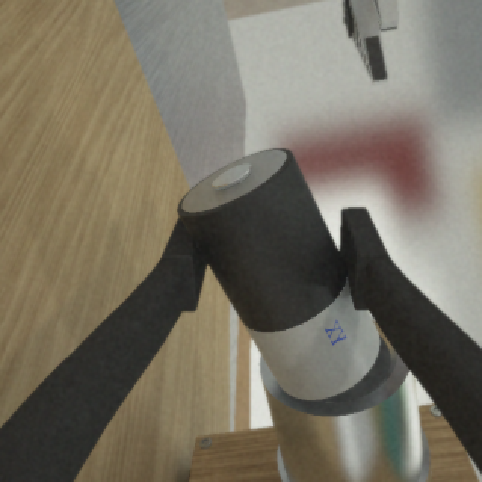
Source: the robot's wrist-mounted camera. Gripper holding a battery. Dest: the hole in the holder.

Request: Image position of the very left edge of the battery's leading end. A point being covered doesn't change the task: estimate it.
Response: [276, 372]
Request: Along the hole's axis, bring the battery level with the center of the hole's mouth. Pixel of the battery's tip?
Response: [328, 364]
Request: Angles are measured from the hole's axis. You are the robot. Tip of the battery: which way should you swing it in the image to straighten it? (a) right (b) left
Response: b
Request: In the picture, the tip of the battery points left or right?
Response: right
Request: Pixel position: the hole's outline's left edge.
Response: [279, 361]
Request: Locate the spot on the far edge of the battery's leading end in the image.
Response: [320, 318]
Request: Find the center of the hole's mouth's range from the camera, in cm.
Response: 15.5 cm
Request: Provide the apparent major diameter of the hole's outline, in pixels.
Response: 111
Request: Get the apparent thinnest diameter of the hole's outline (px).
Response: 79
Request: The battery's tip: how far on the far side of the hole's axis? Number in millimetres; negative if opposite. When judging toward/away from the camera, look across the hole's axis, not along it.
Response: -4
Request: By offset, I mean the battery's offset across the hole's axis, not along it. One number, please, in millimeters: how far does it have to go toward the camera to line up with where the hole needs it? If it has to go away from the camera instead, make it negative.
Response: -4 mm
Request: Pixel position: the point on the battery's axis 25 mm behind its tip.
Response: [291, 287]
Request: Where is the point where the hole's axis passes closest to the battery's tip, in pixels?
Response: [331, 342]
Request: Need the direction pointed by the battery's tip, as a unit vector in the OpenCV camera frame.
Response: [0.43, 0.85, 0.31]
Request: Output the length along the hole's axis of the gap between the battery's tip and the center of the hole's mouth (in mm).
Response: 4
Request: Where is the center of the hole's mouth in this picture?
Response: [333, 352]
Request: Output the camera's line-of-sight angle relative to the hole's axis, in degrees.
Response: 48
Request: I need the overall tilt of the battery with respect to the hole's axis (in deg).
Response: 14
